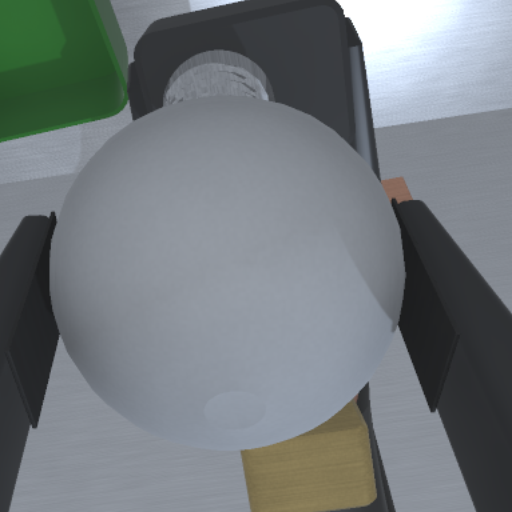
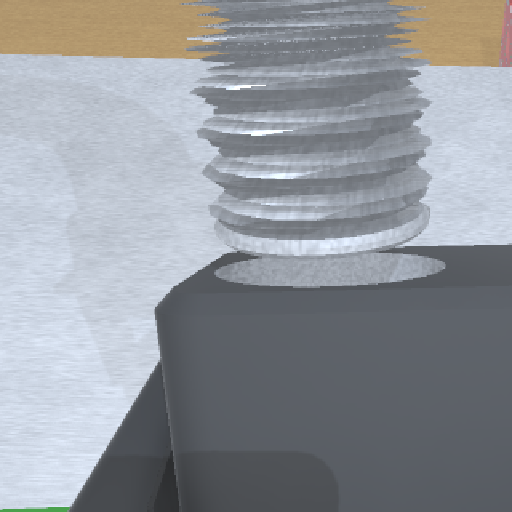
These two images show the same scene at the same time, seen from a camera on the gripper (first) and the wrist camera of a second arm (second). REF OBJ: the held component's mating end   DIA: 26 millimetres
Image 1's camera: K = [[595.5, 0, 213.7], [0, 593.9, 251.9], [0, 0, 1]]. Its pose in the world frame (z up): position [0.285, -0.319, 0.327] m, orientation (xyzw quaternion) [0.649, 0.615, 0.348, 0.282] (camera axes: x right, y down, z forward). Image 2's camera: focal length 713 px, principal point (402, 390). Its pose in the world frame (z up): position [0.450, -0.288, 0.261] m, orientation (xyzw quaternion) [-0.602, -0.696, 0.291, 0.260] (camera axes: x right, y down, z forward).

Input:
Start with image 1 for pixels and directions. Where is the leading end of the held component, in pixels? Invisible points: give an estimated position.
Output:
(215, 113)
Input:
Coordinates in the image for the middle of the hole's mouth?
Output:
(218, 108)
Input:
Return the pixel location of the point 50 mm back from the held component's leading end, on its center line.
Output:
(223, 239)
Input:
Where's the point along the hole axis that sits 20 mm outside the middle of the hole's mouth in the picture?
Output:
(219, 131)
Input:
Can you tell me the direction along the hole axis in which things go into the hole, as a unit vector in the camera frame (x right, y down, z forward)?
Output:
[0.00, -0.47, 0.88]
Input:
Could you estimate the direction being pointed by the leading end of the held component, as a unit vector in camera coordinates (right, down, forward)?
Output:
[-0.03, -0.62, 0.79]
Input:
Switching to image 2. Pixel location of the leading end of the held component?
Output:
(323, 227)
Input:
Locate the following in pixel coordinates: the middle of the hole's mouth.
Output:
(331, 266)
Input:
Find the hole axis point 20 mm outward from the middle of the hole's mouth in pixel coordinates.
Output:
(322, 86)
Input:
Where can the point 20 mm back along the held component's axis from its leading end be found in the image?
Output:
(308, 39)
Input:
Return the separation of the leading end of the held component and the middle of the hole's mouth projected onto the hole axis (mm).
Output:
4.6 mm
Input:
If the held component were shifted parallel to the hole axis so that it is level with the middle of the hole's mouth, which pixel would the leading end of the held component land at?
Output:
(325, 266)
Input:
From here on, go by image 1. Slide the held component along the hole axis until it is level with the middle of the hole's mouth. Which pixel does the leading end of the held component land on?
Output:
(215, 108)
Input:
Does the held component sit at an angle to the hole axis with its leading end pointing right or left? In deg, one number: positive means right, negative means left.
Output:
-1
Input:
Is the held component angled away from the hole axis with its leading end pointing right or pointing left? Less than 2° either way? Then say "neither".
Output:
neither
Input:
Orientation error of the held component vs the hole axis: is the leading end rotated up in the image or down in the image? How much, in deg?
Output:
Up, 10°
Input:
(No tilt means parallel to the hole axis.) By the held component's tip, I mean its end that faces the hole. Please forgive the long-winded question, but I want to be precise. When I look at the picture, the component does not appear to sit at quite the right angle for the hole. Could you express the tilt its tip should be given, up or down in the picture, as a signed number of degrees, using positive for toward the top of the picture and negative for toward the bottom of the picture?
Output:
-10°
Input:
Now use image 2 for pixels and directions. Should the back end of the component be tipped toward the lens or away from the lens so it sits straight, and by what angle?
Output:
Away from the lens, 10°
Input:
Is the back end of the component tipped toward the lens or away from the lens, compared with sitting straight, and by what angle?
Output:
Toward the lens, 10°
